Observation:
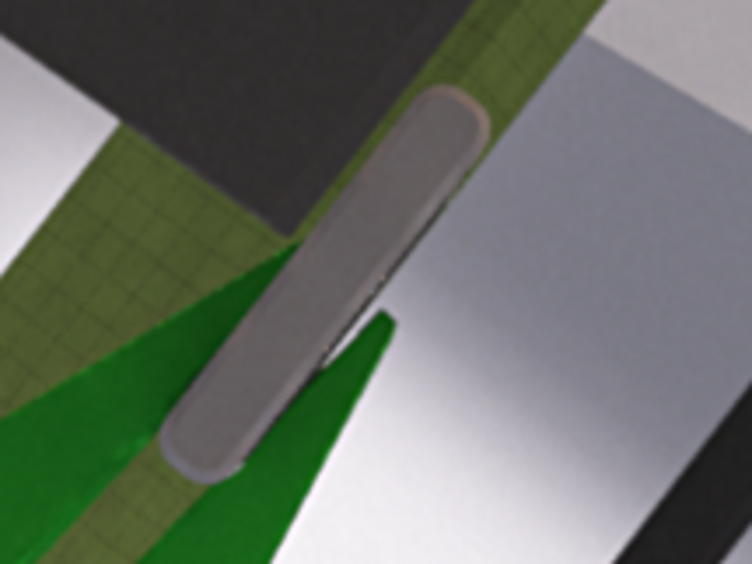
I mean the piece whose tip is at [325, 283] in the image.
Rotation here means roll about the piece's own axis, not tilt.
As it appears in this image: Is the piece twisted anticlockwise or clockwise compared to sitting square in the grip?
anticlockwise
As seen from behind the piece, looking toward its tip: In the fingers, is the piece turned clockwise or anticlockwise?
clockwise
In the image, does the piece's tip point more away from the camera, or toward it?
toward
